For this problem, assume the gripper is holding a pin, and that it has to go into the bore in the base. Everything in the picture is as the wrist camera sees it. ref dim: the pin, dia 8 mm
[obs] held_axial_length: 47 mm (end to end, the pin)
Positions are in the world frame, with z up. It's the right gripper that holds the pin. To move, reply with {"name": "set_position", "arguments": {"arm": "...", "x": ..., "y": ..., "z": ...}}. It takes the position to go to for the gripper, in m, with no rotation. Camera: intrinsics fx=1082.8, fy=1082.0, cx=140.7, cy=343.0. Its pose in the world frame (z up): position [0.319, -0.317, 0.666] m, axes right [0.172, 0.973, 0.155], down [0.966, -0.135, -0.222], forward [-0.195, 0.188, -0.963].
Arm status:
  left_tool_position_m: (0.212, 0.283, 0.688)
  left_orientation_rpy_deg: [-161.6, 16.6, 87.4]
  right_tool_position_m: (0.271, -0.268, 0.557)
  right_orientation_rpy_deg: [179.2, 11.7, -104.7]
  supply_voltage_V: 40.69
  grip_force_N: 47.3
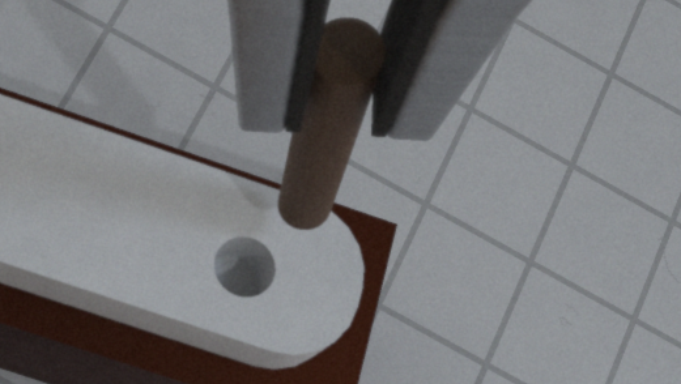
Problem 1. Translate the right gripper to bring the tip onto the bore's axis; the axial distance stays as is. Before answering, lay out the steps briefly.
Now at (0.271, -0.268, 0.557)
Move by (0.006, -0.008, 0.000)
x: 0.271 + 0.006 = 0.277
y: -0.268 - 0.008 = -0.276
z: 0.557 + 0.000 = 0.557
Answer: {"name": "set_position", "arguments": {"arm": "right", "x": 0.277, "y": -0.276, "z": 0.557}}
